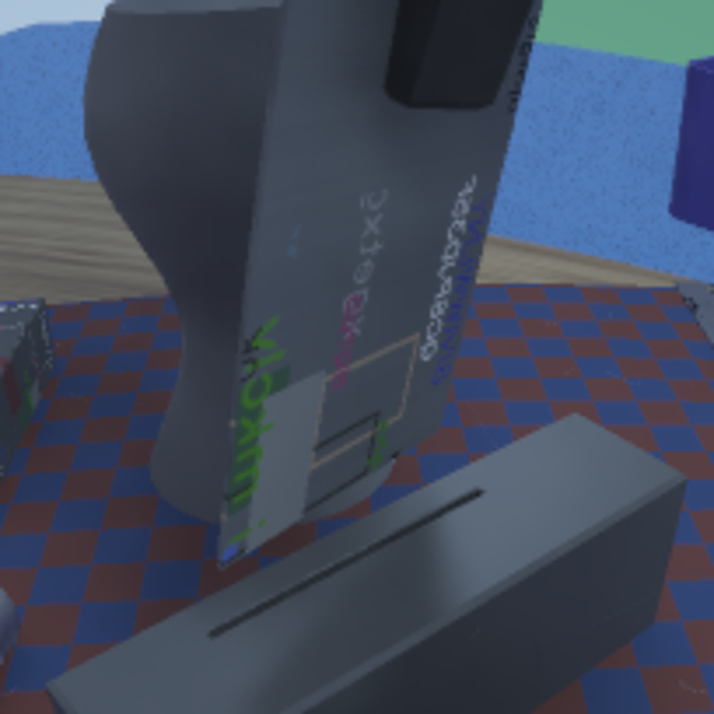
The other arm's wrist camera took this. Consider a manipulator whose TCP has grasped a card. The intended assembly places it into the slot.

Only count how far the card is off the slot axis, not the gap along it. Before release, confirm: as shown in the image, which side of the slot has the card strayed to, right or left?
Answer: Left

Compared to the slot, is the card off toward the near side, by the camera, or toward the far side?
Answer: Toward the far side, 3 mm.

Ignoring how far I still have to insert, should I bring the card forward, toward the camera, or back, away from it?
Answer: I should bring it forward.

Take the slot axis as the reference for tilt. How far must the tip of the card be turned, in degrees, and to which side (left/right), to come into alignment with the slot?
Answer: 10 degrees, right

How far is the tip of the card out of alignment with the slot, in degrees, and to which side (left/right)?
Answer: 10 degrees, left

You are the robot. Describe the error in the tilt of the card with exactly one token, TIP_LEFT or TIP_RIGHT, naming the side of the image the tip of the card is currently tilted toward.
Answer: TIP_LEFT

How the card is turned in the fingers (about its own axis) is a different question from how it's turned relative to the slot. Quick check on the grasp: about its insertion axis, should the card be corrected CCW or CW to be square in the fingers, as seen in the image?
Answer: CW

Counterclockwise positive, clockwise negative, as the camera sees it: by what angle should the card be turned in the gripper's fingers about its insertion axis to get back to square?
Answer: -20°

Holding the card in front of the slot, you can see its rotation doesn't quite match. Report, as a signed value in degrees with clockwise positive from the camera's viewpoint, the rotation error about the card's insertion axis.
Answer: -14 degrees
